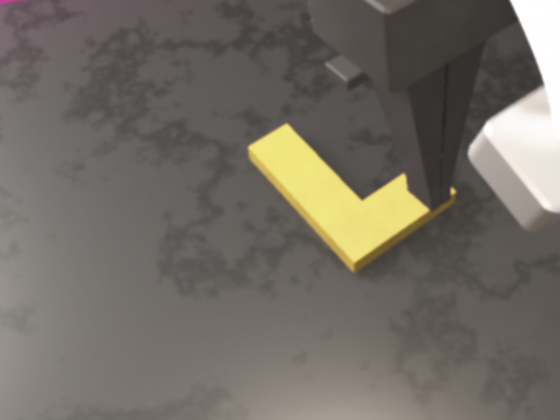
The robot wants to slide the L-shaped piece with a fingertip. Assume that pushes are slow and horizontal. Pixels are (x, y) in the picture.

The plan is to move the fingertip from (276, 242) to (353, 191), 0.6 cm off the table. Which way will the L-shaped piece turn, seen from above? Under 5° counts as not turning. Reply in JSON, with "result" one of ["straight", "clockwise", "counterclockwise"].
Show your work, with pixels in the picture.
In the picture, it goes mostly right.
The center of mass is at (347, 197).
The push's line passes through the center of mass.
Pushing right, through the center of mass, slides it with almost no turn.
Answer: {"result": "straight"}
